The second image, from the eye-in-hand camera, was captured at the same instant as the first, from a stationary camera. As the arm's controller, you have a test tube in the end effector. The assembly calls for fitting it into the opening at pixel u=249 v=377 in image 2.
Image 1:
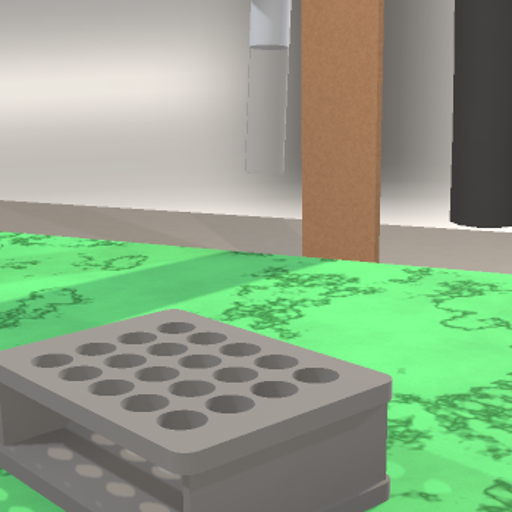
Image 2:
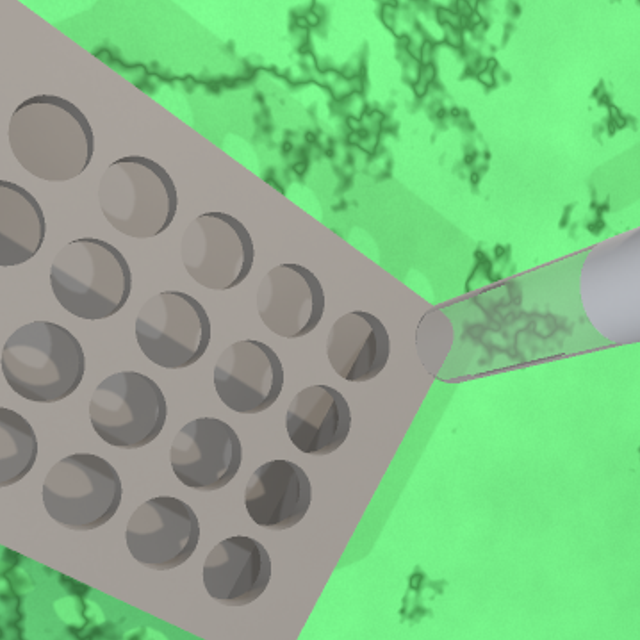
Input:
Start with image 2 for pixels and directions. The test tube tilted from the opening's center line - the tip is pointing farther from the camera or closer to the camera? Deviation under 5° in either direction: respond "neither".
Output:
neither
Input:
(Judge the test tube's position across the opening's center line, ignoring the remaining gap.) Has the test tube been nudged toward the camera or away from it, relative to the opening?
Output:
Away from it
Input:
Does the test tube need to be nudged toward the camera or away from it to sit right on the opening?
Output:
Toward it
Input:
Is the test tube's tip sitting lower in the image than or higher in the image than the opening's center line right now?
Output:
higher
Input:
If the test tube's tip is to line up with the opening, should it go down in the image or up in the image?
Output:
down
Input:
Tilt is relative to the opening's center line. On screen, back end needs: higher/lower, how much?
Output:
Lower, 9°
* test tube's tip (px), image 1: x=263, y=173
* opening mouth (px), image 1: x=235, y=374
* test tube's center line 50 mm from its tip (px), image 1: x=270, y=10
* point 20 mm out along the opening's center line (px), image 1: x=233, y=316
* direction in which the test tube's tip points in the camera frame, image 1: [-0.03, 0.99, 0.13]
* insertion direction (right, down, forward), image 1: [0.04, 0.96, 0.26]
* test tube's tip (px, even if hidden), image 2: x=447, y=343
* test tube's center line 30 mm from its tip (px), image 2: x=574, y=305
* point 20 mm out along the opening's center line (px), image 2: x=284, y=379
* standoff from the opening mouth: 65.6 mm
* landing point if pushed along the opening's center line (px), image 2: x=287, y=345
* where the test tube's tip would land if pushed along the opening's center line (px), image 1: x=266, y=370
